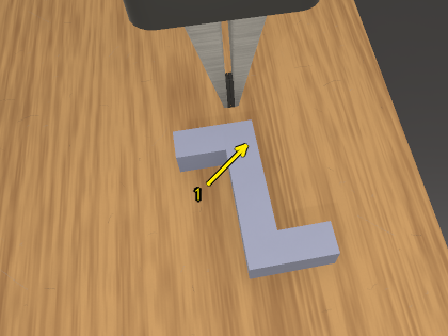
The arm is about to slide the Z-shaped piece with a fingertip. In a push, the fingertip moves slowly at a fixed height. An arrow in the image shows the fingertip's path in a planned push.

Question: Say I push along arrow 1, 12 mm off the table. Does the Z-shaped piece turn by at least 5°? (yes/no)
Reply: yes
